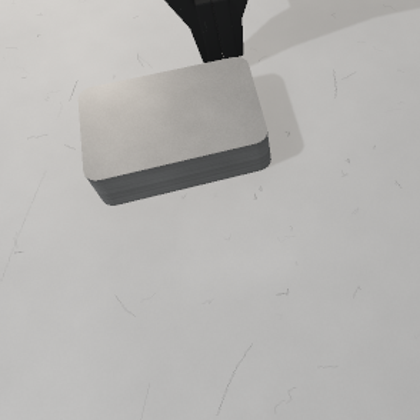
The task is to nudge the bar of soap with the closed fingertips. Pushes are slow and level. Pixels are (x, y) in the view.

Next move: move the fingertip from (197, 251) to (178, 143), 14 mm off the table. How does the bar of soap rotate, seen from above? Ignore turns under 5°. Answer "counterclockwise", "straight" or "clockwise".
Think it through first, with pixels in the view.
In the view, it goes mostly up.
The center of mass is at (176, 129). Projected to the push's height, it's at (175, 125).
The push's line passes through the center of mass.
Pushing up, through the center of mass, slides it with almost no turn.
Answer: straight
